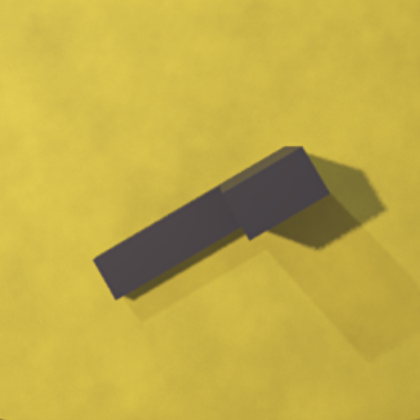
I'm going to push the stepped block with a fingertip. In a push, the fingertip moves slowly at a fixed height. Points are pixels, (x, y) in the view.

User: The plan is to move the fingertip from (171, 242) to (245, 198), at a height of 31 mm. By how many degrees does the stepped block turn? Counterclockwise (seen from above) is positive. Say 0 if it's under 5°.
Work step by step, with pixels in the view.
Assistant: In the view, it goes mostly right.
The center of mass is at (240, 203).
The push's line passes through the center of mass.
Pushing right, through the center of mass, slides it with almost no turn.
Answer: 0
